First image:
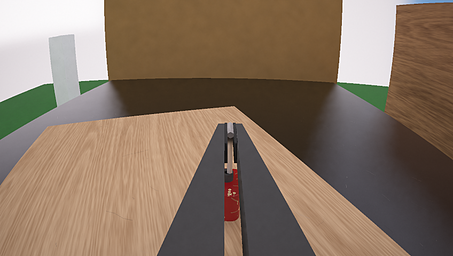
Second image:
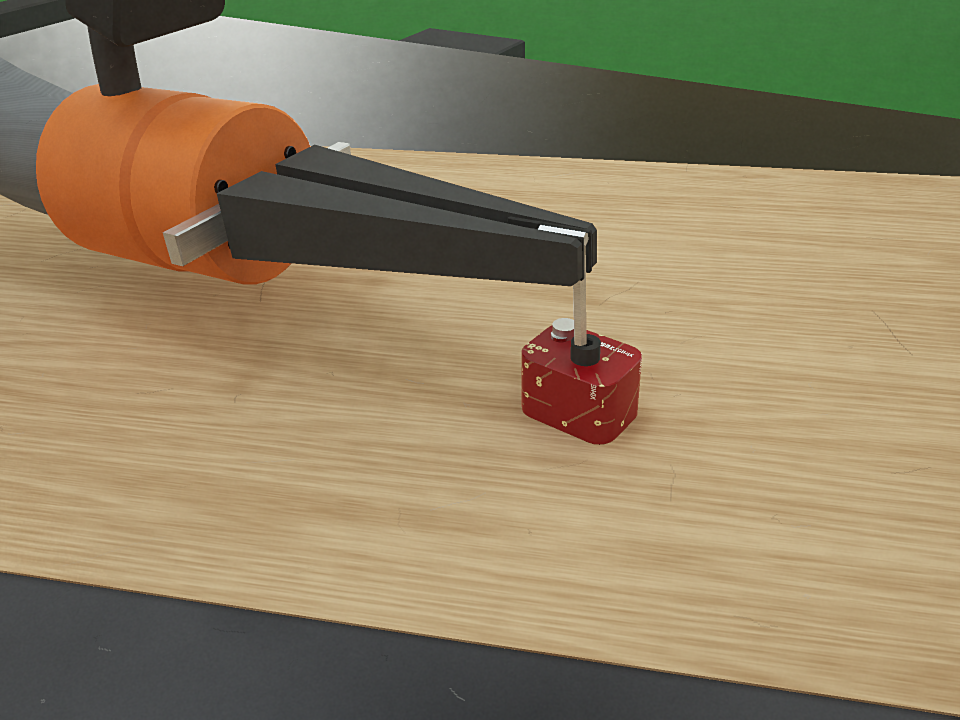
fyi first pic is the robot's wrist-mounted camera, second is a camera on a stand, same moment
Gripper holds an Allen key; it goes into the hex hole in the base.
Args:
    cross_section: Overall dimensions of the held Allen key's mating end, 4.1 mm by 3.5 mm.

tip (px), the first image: (229, 172)
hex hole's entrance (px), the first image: (226, 171)
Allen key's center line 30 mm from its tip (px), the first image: (230, 132)
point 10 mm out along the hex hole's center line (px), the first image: (227, 159)
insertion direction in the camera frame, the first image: [-0.01, 0.93, 0.36]
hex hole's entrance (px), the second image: (585, 341)
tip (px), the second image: (580, 343)
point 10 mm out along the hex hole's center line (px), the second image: (587, 313)
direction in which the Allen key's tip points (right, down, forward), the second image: [0.07, 0.84, 0.54]
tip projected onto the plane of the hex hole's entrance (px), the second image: (580, 343)
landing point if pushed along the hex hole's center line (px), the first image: (229, 172)
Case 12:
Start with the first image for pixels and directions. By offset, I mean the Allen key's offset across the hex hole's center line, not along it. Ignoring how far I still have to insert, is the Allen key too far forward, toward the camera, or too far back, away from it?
It's too far forward.
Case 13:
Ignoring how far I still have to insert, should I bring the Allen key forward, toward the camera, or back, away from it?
I should bring it back.
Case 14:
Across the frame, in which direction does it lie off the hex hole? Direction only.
right
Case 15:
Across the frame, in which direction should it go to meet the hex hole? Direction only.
left
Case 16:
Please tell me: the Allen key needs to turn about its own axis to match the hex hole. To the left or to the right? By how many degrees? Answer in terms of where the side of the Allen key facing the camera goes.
left, 7 deg
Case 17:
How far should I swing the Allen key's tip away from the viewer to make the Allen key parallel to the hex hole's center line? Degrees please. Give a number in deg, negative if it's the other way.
-3
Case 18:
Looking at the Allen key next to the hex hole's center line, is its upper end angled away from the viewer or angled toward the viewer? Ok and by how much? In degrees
toward, 3 deg
